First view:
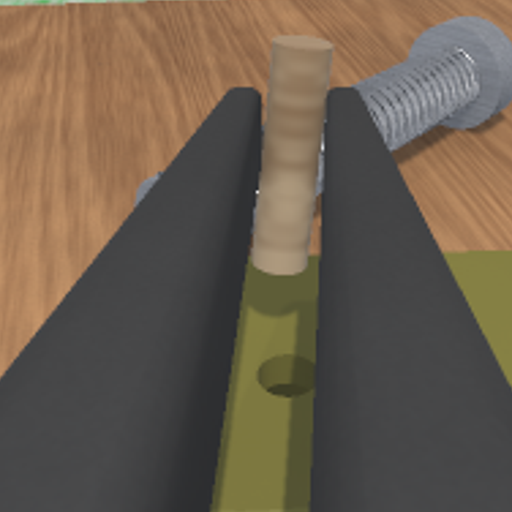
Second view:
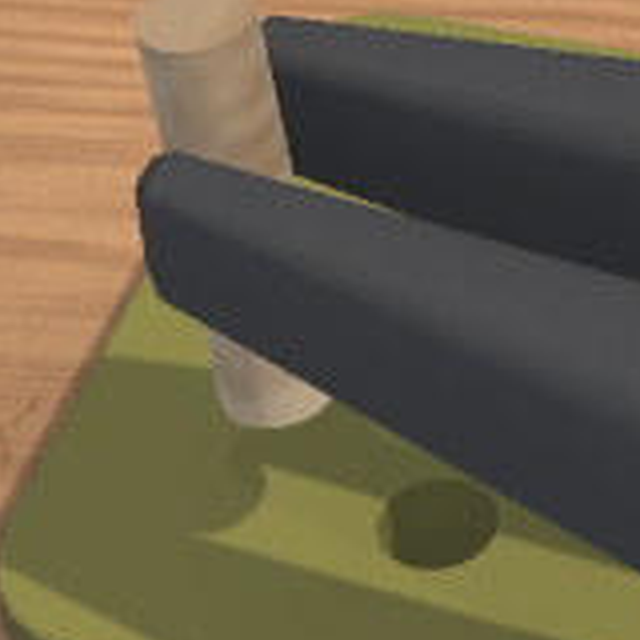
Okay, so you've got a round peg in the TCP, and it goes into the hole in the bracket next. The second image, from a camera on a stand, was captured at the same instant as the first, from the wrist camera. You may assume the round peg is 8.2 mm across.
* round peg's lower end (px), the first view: (279, 261)
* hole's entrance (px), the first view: (288, 375)
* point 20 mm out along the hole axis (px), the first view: (291, 255)
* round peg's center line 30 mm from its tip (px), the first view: (300, 63)
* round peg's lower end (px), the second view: (279, 389)
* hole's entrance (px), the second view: (437, 523)
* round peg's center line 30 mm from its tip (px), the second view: (202, 50)
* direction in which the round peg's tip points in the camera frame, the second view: [0.08, 0.83, 0.55]
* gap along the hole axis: 12 mm
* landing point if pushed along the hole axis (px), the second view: (299, 507)
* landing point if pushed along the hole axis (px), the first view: (278, 329)
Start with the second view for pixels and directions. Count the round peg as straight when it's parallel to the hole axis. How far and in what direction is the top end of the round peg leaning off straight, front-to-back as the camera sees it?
7° away from the camera
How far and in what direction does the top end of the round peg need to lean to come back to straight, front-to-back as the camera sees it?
7° toward the camera
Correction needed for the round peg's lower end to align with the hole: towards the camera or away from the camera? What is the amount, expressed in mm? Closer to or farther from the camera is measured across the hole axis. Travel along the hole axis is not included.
towards, 4 mm
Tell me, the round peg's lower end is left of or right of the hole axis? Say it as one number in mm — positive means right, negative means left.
-9
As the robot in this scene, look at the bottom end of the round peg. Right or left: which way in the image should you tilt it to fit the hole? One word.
left
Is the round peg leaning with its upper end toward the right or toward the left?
Its upper end is leaning toward the left.
